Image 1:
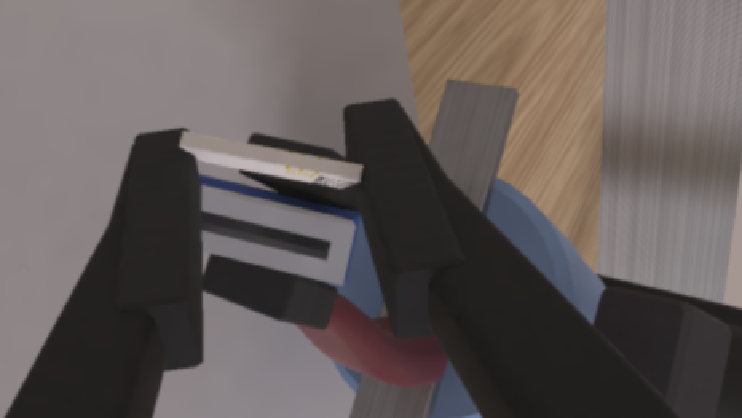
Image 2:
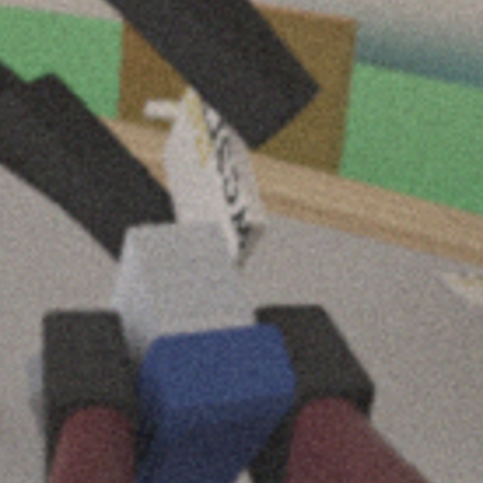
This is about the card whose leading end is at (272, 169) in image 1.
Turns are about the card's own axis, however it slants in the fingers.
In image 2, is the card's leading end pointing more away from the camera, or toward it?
Toward

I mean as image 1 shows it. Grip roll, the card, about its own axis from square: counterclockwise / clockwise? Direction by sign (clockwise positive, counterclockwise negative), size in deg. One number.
+19

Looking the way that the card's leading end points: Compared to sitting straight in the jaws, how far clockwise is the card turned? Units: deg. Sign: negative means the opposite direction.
+19

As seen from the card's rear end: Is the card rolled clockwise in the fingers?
Yes

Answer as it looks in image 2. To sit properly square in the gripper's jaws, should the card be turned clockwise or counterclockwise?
Clockwise
